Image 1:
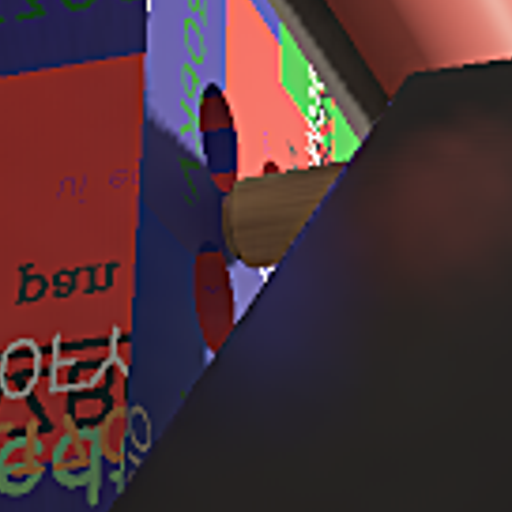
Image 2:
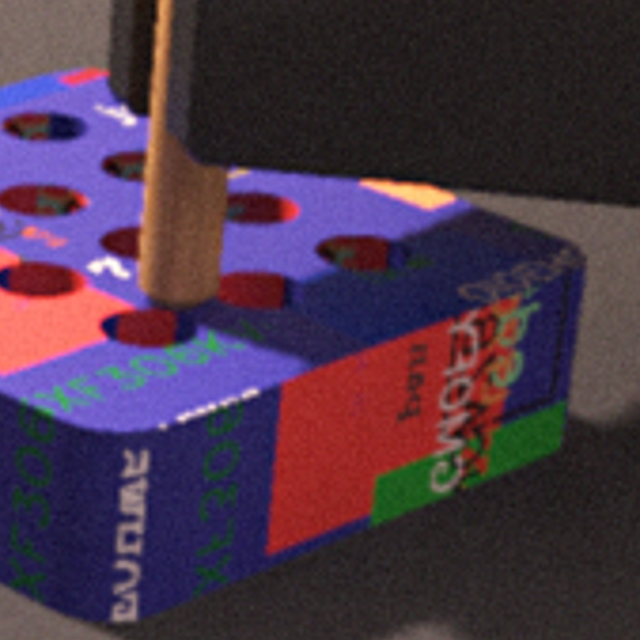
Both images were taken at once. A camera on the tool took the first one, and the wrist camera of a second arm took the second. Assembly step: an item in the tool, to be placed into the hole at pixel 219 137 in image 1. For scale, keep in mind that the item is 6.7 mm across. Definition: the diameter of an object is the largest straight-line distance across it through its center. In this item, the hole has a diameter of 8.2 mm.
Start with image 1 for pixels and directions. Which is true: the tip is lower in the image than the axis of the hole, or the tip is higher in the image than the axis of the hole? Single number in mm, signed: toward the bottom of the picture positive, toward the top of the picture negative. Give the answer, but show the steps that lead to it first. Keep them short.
Tip at (232, 226), hole at (219, 137)
Gap along the axis ≈ 0.2 mm
Pushed straight in, it lands at (230, 226)
Its miss has a component of 89.3 px toward the bottom of the picture
Scale that way ≈ 13.69 px/mm
Offset = 89.3 / 13.69 = 6.5 mm
Answer: 6.5
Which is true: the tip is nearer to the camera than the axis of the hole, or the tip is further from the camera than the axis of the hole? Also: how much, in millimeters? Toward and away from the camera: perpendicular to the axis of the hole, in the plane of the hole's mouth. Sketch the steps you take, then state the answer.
Image 1: tip at (232, 226), hole at (219, 137)
Image 2: tip at (177, 297), hole at (148, 328)
Let g be the gap along the axis, d the offset away from image 1's camera, and s the offset downward in image 1
s ≈ 6.5 mm
In image 1 it looks -0.1 mm out along the axis: 0.95 g + 0.32 d - 0.01 s = -0.1
In image 2 it looks 2.2 mm across the axis (right is positive): -0.97 d + 0.24 s = 2.2
Solving: g = 0.2 mm, d = -0.7 mm
Answer: 0.7 mm nearer
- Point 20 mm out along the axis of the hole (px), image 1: (484, 95)
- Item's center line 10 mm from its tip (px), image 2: (186, 185)
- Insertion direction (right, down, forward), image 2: [0.02, 0.88, 0.47]
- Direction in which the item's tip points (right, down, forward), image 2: [0.01, 0.87, 0.49]
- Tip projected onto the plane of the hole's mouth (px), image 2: (176, 299)
